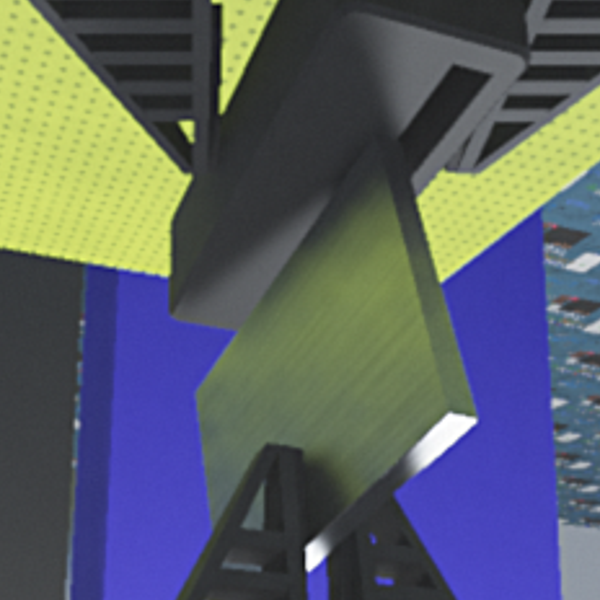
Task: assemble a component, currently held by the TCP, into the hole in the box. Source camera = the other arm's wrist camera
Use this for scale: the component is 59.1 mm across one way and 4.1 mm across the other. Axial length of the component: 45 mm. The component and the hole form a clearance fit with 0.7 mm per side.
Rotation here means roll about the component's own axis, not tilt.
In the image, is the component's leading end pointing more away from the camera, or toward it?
Away
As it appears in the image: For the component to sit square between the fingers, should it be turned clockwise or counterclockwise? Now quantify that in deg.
6 deg counterclockwise
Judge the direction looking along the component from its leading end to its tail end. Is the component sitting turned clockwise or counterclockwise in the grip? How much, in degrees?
6 deg counterclockwise
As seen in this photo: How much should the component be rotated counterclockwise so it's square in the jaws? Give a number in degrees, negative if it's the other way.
6
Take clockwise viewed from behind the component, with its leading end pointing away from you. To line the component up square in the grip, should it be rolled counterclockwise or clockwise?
Counterclockwise
